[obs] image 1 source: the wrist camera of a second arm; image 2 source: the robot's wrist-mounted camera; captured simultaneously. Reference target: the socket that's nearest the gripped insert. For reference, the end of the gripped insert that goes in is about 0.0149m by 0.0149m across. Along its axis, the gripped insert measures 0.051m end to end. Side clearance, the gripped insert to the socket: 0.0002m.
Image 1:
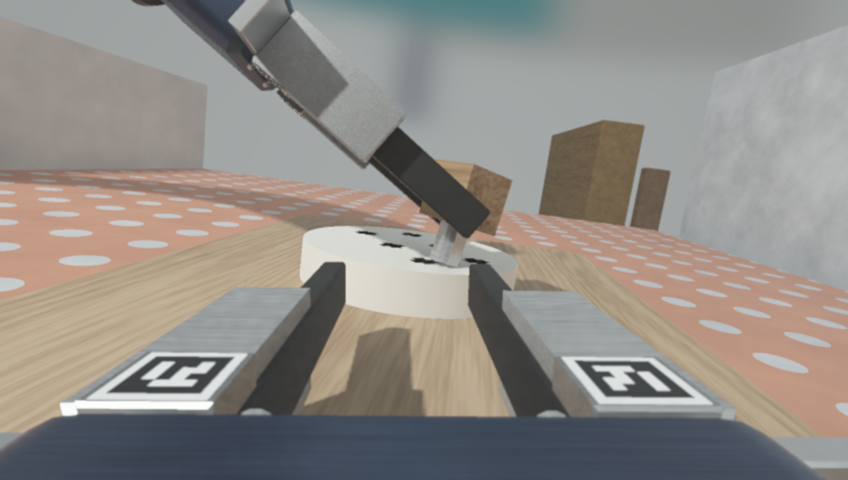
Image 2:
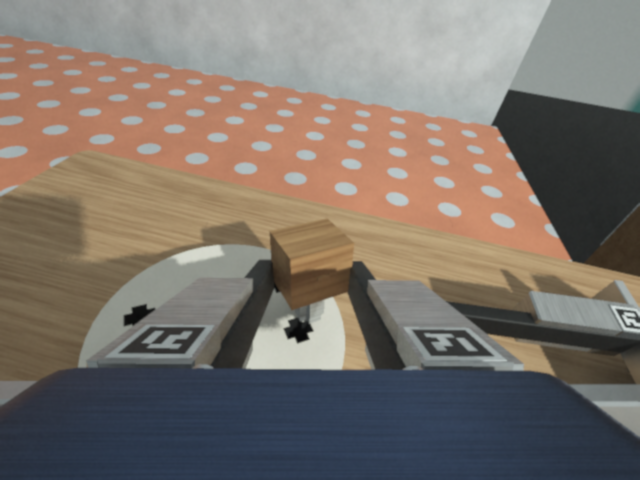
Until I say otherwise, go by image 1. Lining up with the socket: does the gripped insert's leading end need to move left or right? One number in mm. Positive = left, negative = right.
10.7
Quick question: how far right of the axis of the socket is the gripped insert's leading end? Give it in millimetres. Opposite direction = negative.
10.7
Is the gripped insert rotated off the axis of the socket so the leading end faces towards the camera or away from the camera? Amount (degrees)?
towards, 6.8°
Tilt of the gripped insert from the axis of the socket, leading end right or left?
left
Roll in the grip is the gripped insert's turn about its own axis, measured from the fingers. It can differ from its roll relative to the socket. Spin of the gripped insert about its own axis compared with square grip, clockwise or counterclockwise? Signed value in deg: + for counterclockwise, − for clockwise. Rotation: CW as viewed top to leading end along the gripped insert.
26.2
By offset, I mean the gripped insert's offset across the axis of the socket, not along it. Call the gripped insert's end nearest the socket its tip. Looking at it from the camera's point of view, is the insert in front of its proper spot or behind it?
front
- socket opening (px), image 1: [423, 261]
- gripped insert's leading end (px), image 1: [443, 262]
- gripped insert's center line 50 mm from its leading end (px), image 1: [472, 171]
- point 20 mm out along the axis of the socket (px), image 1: [428, 224]
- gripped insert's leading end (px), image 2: [309, 313]
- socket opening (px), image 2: [298, 329]
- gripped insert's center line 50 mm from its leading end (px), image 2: [310, 238]
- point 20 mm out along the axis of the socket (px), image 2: [301, 308]
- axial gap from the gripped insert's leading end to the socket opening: 1.6 mm
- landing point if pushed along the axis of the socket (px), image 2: [309, 315]
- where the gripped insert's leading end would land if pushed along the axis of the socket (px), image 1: [443, 265]
